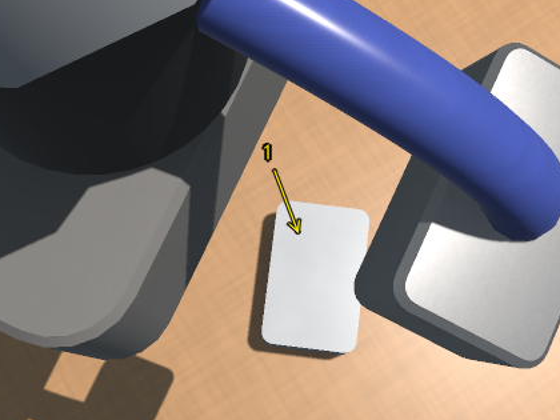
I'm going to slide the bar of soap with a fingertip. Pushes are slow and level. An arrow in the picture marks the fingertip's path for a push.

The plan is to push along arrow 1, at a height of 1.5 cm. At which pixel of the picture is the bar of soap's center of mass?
(314, 278)

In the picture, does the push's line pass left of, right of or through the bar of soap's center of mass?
Through it

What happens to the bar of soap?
It slides along with almost no turn.
